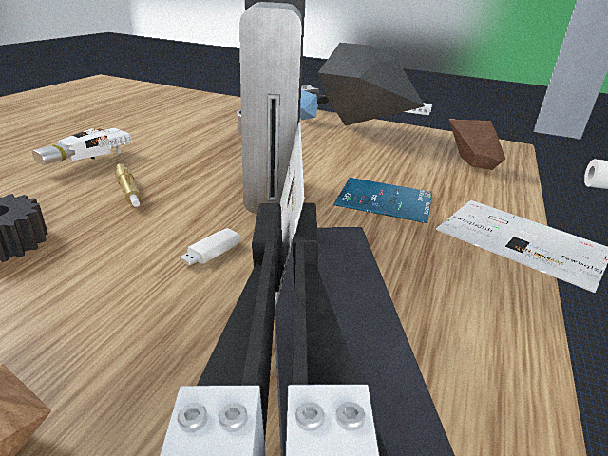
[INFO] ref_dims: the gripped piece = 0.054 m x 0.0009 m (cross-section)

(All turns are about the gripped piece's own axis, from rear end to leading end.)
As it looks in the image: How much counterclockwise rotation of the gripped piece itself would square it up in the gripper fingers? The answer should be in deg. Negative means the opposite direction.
14

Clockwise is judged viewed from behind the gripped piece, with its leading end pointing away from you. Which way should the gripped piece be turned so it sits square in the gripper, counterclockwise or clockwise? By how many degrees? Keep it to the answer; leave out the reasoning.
Counterclockwise, 14 degrees

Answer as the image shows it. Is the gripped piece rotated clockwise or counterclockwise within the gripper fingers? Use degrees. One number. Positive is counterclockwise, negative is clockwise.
-14

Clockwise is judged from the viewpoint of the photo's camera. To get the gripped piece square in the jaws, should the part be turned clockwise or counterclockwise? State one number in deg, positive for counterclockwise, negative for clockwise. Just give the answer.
14
